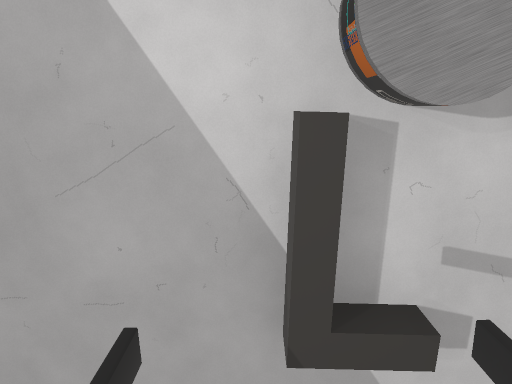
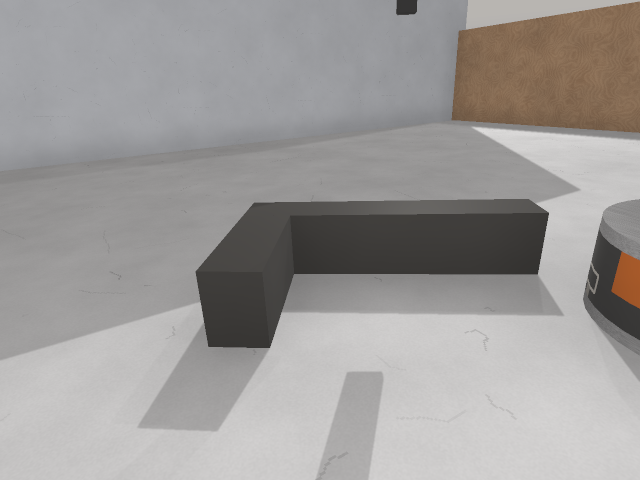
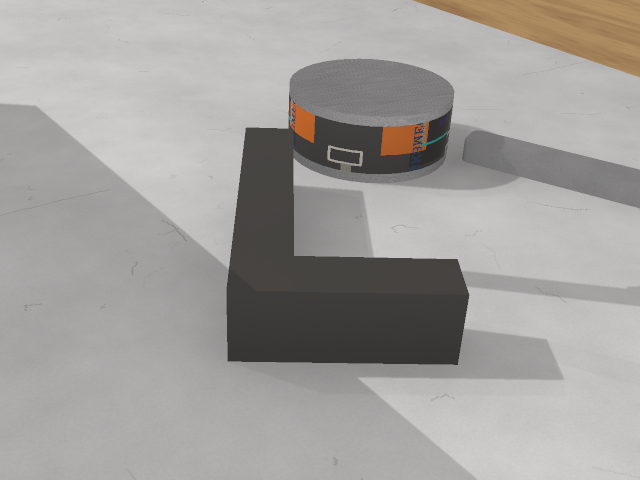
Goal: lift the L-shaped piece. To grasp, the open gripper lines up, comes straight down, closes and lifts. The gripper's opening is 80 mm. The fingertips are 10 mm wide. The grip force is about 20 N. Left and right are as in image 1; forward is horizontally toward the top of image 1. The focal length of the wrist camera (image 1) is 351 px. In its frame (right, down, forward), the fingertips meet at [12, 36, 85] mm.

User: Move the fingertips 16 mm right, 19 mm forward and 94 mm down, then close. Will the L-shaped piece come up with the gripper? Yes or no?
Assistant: Yes
